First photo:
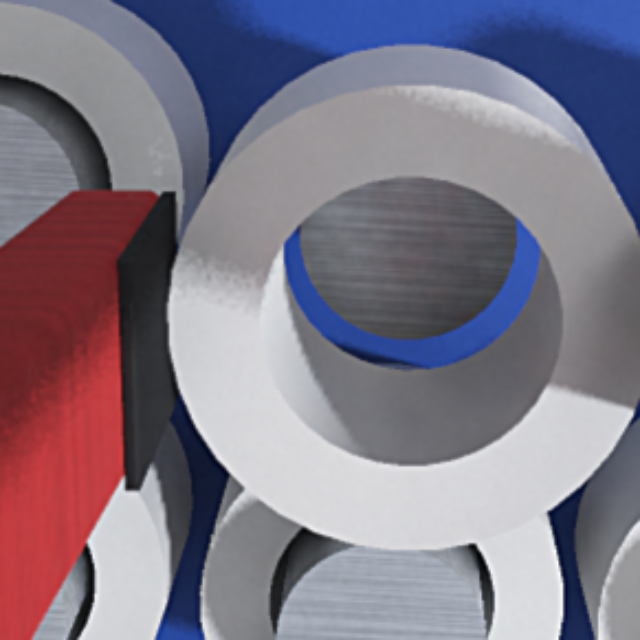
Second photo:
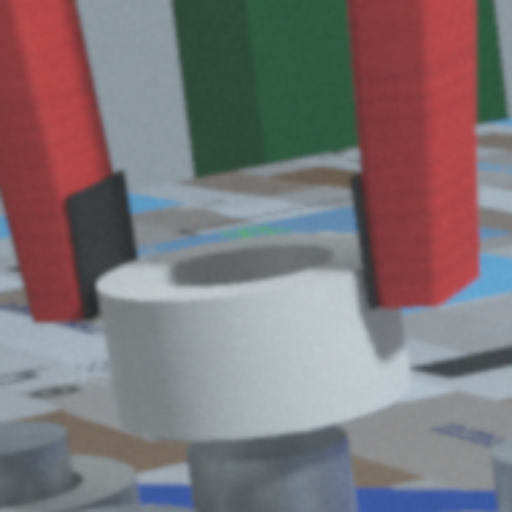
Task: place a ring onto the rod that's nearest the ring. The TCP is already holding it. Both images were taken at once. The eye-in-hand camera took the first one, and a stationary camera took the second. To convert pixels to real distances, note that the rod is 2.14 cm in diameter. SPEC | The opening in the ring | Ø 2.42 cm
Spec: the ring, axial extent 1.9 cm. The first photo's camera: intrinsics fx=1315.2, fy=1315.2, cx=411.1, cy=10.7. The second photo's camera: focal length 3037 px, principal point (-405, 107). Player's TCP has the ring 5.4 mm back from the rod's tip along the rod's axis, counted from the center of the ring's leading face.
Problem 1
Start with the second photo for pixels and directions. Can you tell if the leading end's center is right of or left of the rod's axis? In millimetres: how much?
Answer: right, 0.3 mm
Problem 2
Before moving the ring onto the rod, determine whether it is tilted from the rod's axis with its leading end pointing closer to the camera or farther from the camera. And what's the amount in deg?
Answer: farther, 1 degree
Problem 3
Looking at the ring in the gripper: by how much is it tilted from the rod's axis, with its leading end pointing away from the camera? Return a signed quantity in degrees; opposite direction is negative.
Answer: 1
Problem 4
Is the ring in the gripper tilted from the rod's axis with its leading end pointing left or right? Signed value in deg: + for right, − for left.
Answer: 1
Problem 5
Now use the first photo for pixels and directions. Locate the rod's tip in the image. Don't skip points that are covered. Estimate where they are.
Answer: (408, 234)
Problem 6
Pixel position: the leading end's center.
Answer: (411, 248)
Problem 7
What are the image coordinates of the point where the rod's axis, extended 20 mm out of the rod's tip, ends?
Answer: (410, 303)
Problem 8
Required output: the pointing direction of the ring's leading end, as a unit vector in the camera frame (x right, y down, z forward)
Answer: [0.00, -0.14, 0.99]
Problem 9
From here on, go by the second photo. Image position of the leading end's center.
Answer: (263, 402)
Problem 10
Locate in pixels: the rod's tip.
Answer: (266, 441)
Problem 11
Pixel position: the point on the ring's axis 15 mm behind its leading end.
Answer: (247, 293)
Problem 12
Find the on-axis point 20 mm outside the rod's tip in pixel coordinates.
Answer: (247, 295)
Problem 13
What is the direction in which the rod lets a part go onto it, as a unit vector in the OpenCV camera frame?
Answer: [0.15, 0.99, 0.09]
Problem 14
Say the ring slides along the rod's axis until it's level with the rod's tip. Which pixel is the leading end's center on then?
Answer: (268, 441)
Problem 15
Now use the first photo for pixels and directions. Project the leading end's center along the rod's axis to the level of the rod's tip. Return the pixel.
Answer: (411, 232)
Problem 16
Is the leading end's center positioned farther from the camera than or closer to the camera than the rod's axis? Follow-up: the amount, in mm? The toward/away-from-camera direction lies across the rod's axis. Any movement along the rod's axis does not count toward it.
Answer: closer, 0.3 mm
